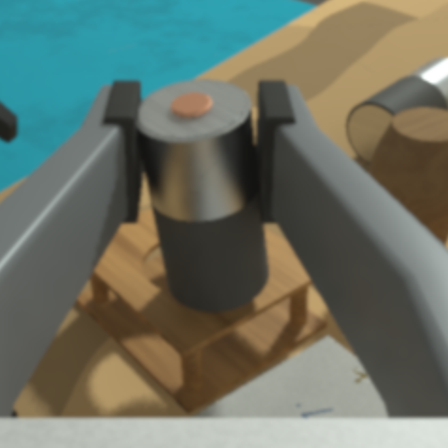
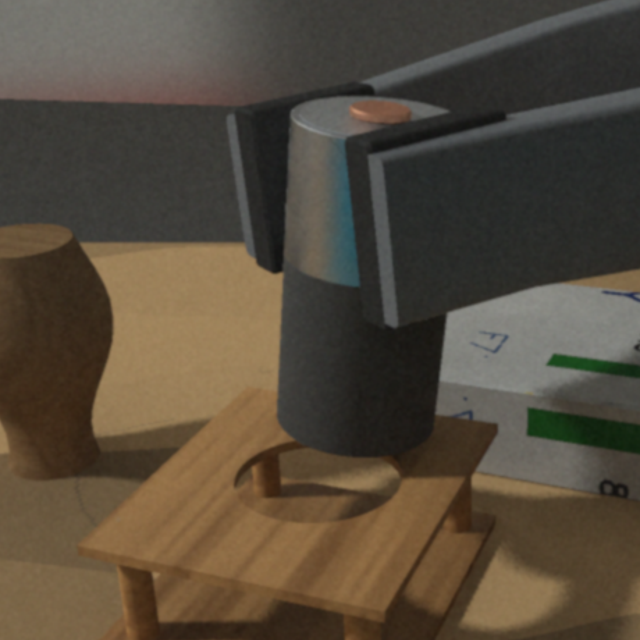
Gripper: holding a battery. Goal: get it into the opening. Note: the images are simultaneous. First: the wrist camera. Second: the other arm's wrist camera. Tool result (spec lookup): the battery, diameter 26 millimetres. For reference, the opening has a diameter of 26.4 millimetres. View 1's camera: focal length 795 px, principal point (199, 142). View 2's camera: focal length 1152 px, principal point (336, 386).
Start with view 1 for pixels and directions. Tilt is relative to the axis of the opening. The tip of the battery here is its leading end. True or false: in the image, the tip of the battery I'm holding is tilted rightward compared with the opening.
True

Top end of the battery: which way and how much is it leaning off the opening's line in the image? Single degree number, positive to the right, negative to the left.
-5°

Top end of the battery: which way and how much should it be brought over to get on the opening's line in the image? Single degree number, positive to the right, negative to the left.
5°

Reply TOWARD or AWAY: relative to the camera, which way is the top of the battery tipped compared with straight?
TOWARD

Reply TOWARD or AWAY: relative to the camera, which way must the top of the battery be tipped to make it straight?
AWAY

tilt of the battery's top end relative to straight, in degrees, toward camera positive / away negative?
+4°

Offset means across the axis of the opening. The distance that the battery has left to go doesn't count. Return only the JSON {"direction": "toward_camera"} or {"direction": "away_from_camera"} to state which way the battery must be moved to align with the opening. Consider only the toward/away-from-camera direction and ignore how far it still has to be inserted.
{"direction": "away_from_camera"}

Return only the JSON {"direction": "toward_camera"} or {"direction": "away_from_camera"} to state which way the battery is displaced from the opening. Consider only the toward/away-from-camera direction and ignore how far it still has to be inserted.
{"direction": "toward_camera"}

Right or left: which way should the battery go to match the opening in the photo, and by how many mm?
Left, 7 mm

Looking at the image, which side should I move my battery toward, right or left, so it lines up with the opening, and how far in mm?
Left, 7 mm
